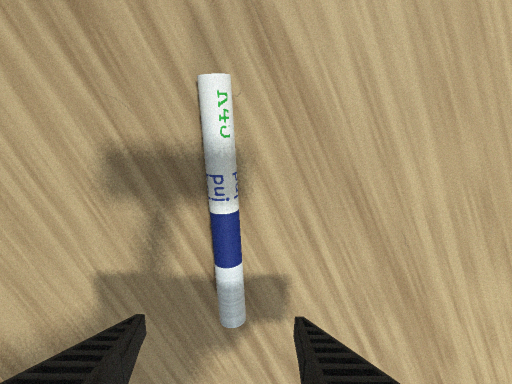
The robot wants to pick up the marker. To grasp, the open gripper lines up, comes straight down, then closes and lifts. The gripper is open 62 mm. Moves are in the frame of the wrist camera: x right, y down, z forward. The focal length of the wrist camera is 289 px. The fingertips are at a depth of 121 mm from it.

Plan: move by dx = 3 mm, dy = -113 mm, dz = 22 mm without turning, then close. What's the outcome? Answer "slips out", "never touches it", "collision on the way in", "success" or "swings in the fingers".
success

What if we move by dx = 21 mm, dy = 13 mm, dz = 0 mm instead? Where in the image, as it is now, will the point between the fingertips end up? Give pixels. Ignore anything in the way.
[270, 355]

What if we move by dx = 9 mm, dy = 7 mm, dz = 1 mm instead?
[240, 341]
